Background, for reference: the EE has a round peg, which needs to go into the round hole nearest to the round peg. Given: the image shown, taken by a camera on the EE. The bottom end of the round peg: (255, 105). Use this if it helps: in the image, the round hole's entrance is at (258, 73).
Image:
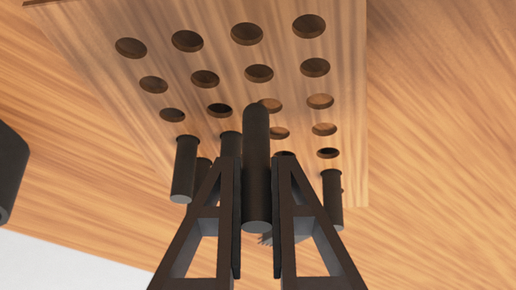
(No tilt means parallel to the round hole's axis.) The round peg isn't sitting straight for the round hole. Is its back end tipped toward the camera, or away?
Toward
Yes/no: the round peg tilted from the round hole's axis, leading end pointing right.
no
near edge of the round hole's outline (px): (259, 63)
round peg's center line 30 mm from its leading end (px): (256, 212)
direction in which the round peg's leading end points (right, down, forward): [-0.01, -0.83, 0.55]
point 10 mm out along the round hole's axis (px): (257, 104)
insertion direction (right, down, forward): [0.03, -0.86, 0.52]
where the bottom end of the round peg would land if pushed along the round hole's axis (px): (257, 74)
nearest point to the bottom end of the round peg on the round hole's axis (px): (257, 105)
